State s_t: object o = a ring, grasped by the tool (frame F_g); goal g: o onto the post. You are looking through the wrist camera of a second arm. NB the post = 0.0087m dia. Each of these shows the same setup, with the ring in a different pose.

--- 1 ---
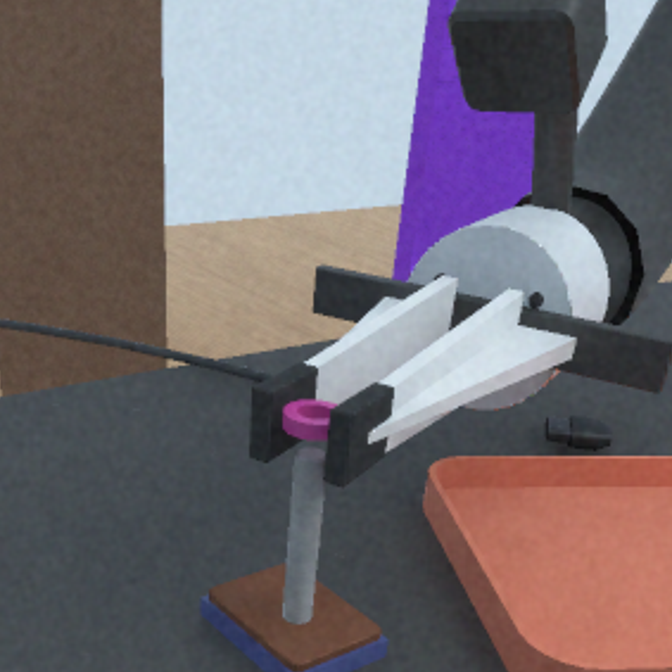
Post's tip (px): (311, 453)
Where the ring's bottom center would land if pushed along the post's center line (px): (311, 453)

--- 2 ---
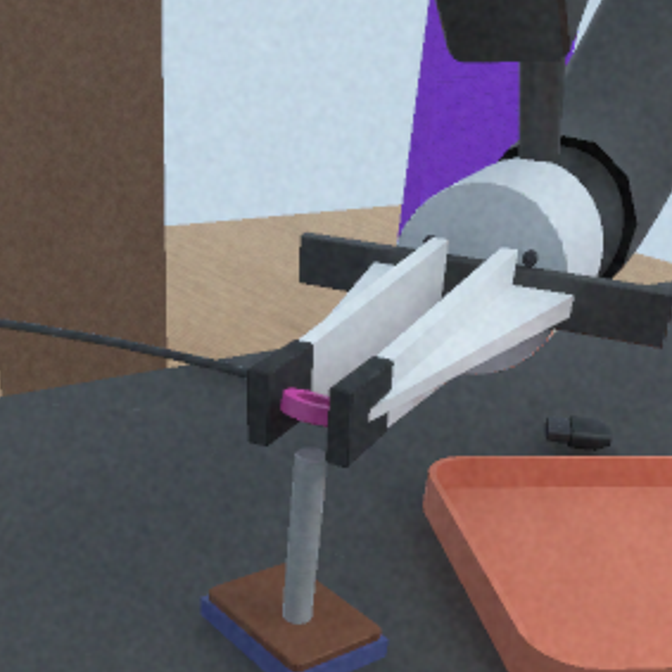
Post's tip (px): (311, 453)
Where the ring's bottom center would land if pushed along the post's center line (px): (307, 459)

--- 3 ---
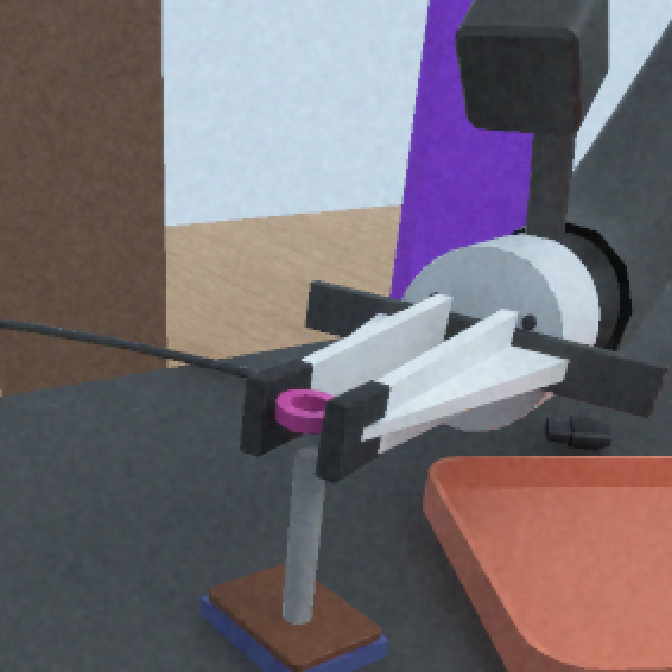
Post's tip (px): (311, 453)
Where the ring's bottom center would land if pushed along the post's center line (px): (304, 459)

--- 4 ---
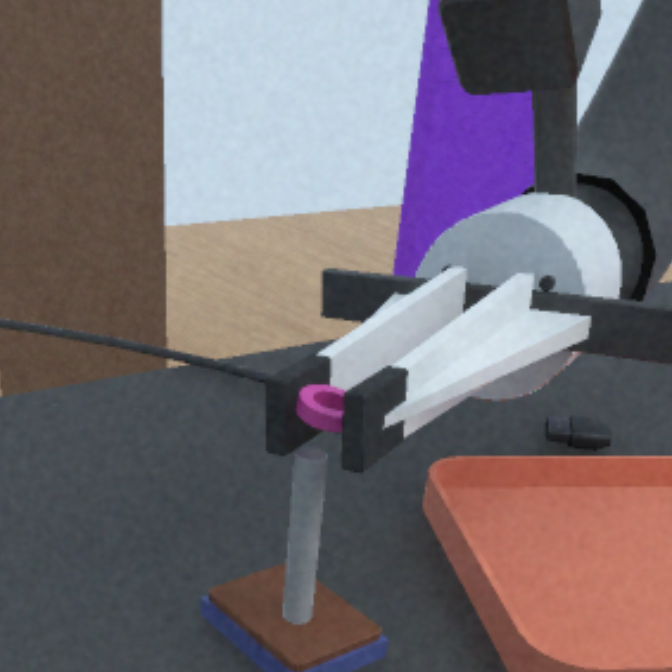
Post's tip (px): (311, 453)
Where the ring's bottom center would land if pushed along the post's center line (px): (323, 457)
